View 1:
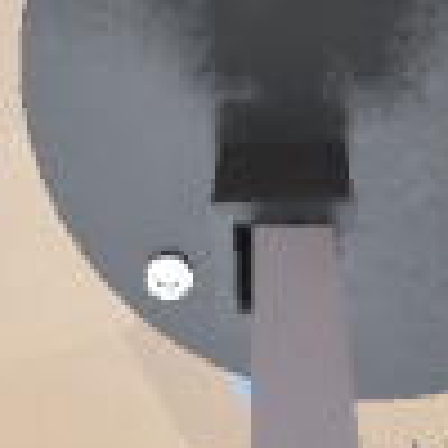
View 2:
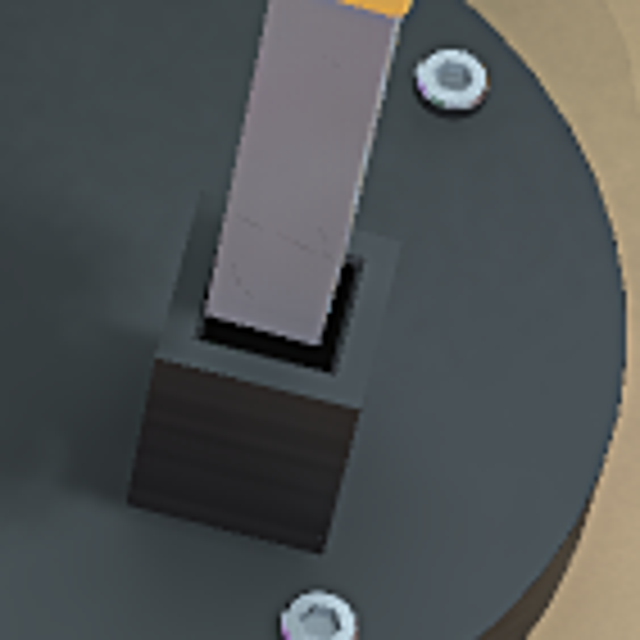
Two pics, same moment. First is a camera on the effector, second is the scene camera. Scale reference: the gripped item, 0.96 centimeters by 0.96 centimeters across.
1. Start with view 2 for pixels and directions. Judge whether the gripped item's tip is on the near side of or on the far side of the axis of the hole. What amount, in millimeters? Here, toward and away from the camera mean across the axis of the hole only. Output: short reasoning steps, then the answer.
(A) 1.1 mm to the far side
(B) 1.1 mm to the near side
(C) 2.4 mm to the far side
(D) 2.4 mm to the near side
View 2: tip at (275, 284), hole at (279, 298)
View 1: tip at (292, 262), hole at (284, 266)
Let g be the gap along the axis, d the offset away from view 2's camera, and s the offset to the right in view 2
s ≈ -0.6 mm
In view 2 it looks 1.1 mm out along the axis: 0.56 g + 0.83 d = 1.1
In view 1 it looks 1.1 mm across the axis (right is positive): 1.0 d + 0.07 s = 1.1
Solving: g = 0.3 mm, d = 1.1 mm
Final answer: A
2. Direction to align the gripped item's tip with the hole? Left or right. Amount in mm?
Right, 0.6 mm
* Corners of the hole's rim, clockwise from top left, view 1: (237, 226), (327, 223), (330, 306), (241, 309)
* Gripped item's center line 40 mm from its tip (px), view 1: (301, 414)
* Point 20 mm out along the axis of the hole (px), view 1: (282, 335)
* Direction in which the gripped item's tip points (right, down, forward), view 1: [-0.06, -0.31, 0.95]
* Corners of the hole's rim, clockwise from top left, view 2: (229, 229), (358, 261), (331, 369), (200, 336)
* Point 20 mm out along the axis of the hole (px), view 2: (311, 160)
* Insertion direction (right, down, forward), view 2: [-0.07, 0.59, 0.80]
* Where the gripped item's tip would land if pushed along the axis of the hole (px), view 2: (275, 286)
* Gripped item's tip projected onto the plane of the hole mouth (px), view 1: (292, 261)
